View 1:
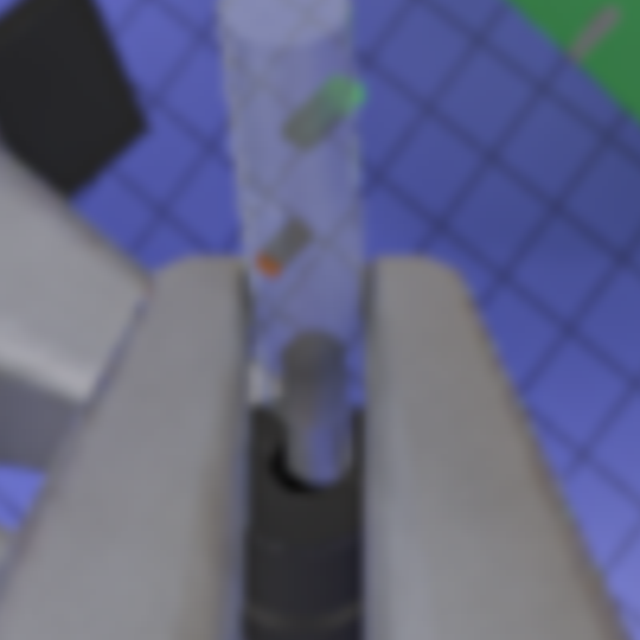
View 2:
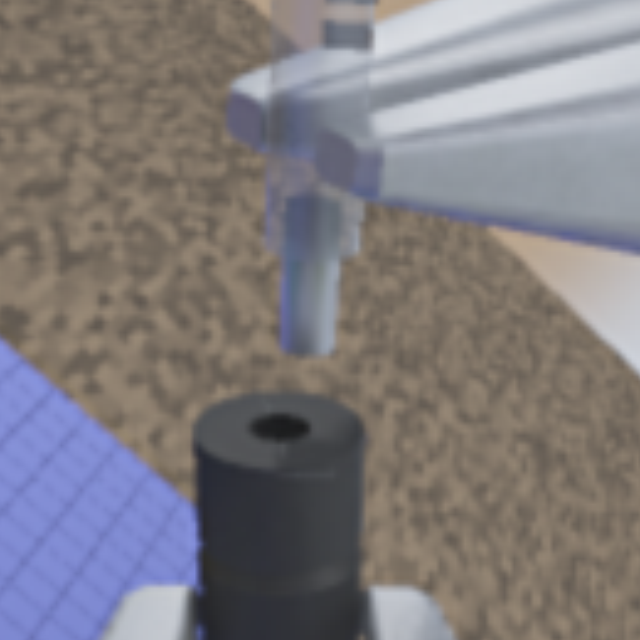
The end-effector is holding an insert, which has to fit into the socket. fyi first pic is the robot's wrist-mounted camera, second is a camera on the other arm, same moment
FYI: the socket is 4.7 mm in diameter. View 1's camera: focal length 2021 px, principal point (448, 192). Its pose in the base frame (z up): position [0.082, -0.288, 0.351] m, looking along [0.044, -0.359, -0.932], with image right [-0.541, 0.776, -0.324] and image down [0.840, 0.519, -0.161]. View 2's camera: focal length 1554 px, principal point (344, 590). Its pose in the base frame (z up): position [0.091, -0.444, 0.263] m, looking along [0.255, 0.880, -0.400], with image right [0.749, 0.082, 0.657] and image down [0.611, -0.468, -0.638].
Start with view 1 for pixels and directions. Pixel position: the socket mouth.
(303, 465)
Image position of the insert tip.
(321, 458)
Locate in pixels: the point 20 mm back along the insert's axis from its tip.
(305, 260)
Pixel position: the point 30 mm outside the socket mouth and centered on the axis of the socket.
(296, 158)
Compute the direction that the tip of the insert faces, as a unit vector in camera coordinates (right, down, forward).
[0.00, 0.68, 0.73]
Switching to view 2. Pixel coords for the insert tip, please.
(306, 346)
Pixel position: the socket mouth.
(279, 427)
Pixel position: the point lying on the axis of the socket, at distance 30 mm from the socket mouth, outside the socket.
(276, 11)
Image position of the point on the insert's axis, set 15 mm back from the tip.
(316, 148)
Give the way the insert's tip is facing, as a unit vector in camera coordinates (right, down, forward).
[-0.06, 0.83, 0.55]
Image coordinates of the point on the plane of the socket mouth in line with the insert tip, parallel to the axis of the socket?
(306, 410)
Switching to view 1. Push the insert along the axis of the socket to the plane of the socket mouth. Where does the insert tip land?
(321, 505)
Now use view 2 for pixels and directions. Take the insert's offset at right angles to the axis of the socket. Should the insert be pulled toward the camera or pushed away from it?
pulled
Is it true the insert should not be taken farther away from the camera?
Yes
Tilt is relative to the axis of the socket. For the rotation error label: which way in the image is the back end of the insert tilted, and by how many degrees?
Right, 2.3°
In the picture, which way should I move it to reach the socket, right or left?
left
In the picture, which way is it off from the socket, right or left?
right
